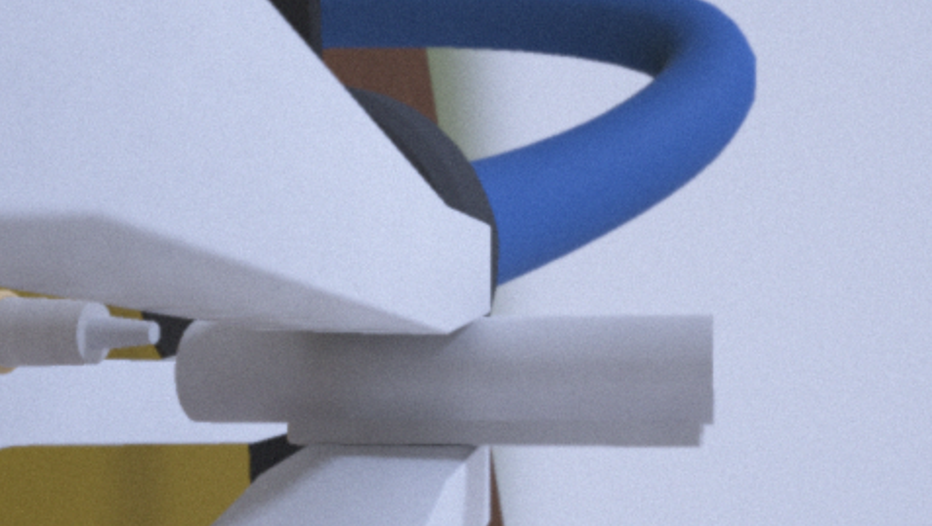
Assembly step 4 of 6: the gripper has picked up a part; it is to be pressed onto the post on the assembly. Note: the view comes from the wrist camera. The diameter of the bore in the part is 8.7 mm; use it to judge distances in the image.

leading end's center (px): (198, 370)
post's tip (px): (154, 332)
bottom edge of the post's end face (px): (153, 343)
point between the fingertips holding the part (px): (409, 372)
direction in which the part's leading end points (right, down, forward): [-0.99, 0.02, 0.16]
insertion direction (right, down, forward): [-0.98, 0.00, 0.18]
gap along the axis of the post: 6.7 mm
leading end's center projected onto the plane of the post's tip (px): (143, 370)
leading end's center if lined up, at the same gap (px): (208, 333)
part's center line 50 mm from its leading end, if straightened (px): (646, 376)

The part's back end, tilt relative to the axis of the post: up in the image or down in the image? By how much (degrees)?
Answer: up, 0.8°

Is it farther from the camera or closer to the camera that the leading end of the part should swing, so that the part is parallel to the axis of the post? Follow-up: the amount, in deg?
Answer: farther, 1.0°

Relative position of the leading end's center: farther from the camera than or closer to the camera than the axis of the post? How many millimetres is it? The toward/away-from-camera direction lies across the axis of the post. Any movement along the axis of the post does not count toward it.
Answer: closer, 2.2 mm

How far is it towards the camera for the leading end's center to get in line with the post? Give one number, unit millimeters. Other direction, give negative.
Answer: -2.2
